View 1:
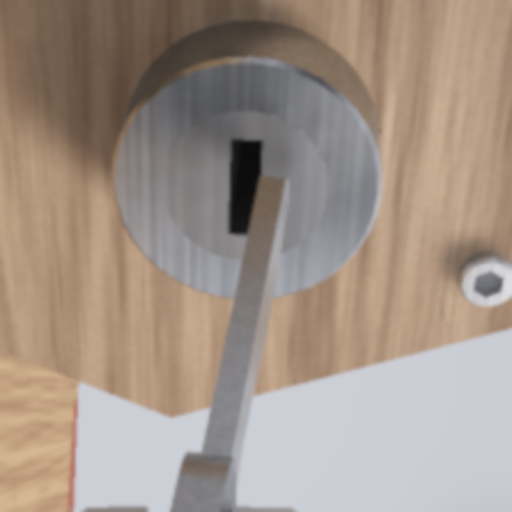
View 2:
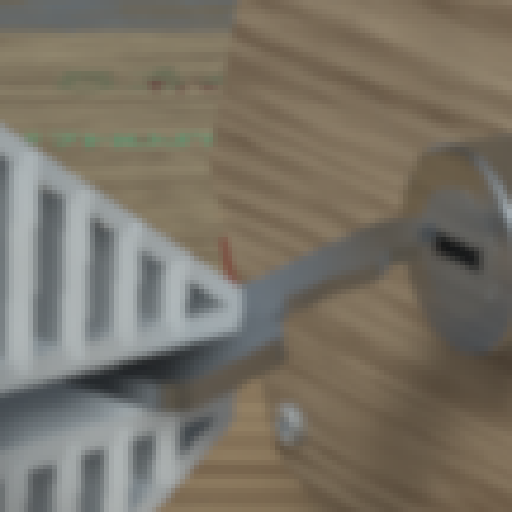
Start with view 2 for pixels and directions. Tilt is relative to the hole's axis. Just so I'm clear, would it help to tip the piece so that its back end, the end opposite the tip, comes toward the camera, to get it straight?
No
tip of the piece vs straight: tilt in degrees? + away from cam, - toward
+15°
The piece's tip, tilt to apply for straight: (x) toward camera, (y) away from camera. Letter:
x
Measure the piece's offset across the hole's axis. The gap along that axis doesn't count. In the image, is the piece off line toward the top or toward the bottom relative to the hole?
Toward the top
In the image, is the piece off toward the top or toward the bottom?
Top
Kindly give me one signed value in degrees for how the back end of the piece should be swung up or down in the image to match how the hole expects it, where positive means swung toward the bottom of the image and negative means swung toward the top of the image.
-11°
